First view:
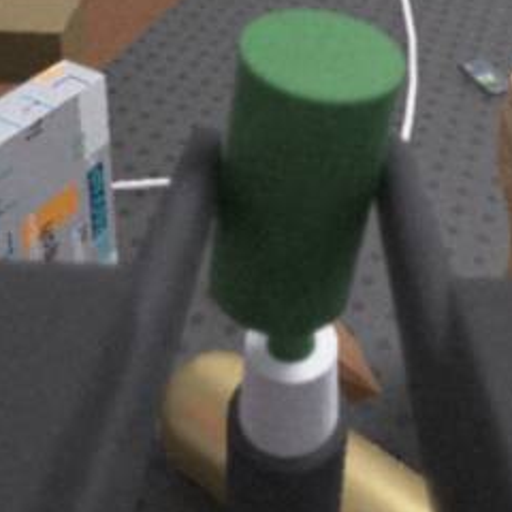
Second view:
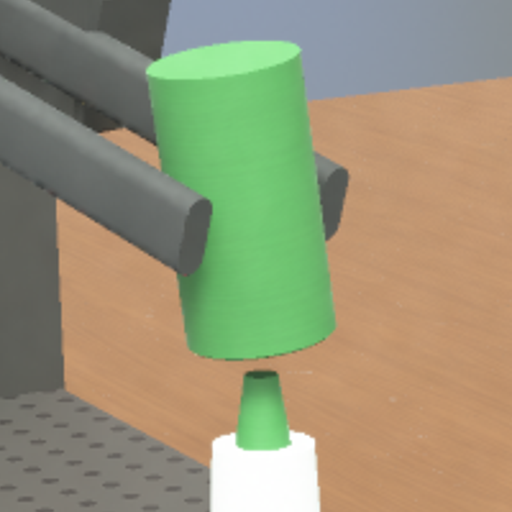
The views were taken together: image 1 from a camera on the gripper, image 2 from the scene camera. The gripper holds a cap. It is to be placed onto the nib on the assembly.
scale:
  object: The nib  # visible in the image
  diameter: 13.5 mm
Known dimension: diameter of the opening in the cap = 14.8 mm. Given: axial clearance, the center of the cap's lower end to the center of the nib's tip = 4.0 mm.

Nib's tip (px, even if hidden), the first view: (293, 293)
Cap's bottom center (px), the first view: (279, 278)
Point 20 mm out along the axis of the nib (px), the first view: (299, 166)
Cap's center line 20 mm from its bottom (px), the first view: (303, 151)
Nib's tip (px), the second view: (261, 374)
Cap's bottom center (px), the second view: (261, 336)
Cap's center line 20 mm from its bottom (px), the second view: (239, 172)
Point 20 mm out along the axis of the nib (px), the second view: (255, 206)
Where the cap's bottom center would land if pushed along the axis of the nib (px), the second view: (262, 368)
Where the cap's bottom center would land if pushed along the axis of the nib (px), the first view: (278, 302)
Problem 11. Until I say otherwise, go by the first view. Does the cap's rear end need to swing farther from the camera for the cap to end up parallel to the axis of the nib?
Yes
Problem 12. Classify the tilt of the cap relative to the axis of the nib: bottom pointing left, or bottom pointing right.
Left
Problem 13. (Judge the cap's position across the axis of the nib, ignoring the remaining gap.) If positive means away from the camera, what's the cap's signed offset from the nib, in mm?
-1.5 mm
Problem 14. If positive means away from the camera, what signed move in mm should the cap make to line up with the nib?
+1.5 mm
